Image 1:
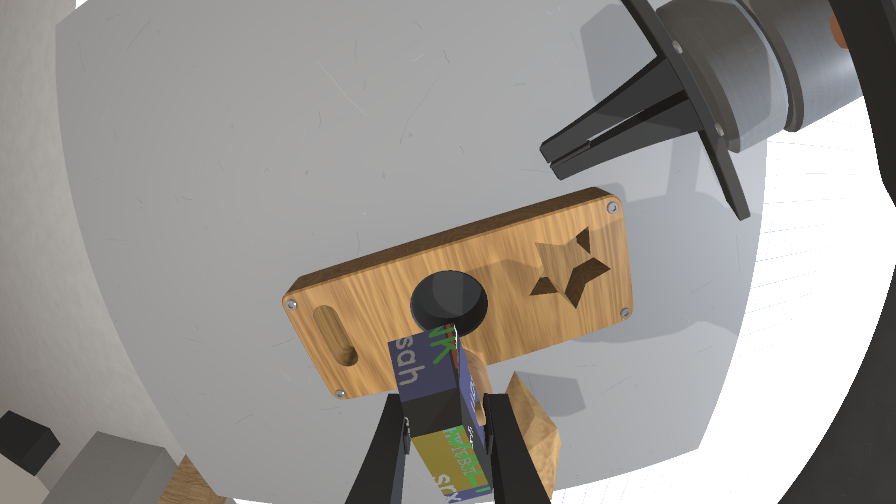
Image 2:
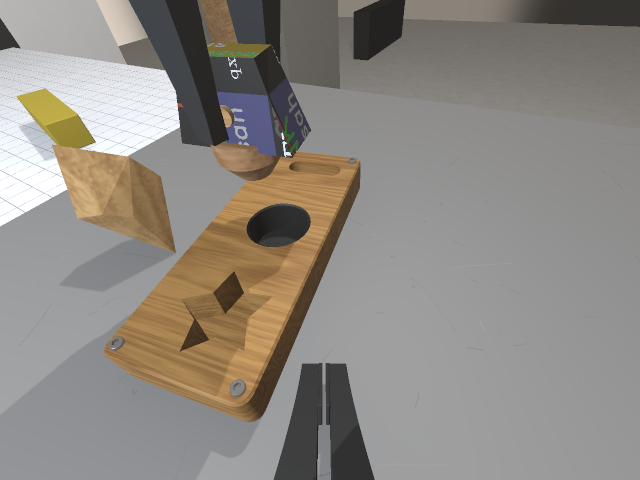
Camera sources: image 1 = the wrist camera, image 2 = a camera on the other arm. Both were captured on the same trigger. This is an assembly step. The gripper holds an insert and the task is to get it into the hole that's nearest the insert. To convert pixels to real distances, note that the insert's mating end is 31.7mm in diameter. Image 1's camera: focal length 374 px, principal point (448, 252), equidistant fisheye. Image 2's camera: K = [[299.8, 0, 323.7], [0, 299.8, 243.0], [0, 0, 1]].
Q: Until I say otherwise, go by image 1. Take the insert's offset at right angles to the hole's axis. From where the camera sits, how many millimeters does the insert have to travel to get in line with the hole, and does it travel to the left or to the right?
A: 4.2 mm, to the right
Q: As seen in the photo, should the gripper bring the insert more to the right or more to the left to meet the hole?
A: It should bring it more to the right.
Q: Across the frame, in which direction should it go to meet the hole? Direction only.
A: right
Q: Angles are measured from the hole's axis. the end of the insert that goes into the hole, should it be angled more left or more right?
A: right
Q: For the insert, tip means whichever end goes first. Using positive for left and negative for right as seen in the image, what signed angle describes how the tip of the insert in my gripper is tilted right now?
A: 3°
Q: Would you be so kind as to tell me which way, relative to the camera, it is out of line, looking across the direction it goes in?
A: Away from the camera
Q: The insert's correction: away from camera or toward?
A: Toward the camera.
